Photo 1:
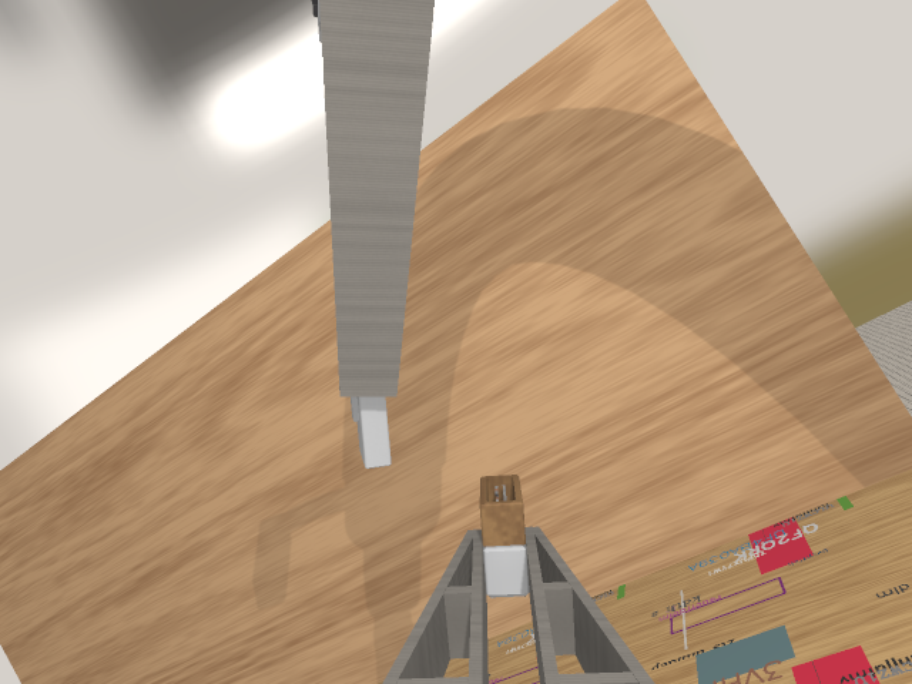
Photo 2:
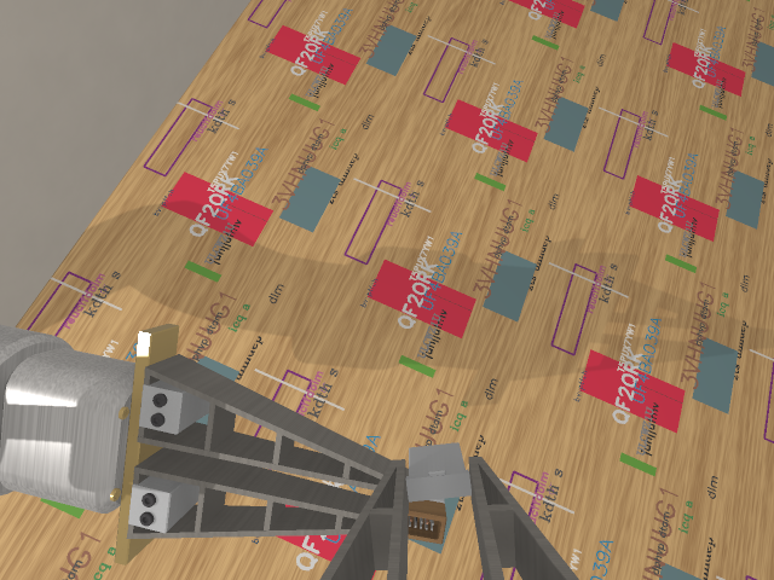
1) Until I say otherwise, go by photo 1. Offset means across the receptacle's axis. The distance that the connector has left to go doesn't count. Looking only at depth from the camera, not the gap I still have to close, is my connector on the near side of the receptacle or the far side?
It's on the far side.

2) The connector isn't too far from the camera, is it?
Yes, it is.

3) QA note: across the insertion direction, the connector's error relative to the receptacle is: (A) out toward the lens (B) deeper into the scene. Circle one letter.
B

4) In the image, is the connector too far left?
Yes
